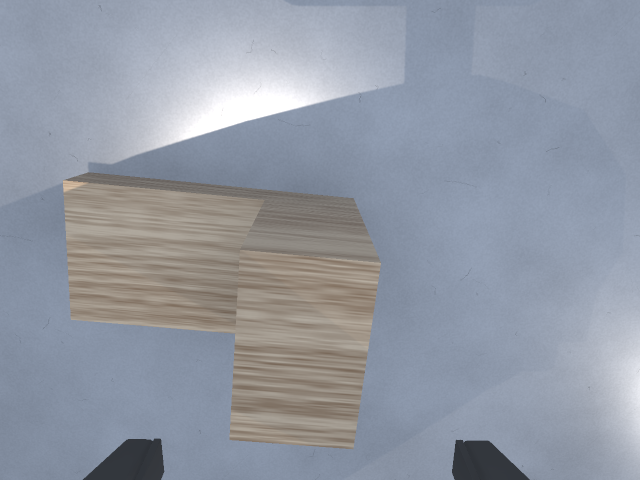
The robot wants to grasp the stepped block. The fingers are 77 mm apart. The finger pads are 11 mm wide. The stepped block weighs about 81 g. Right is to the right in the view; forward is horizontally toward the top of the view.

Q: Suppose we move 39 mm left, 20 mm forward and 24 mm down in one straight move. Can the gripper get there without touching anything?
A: No
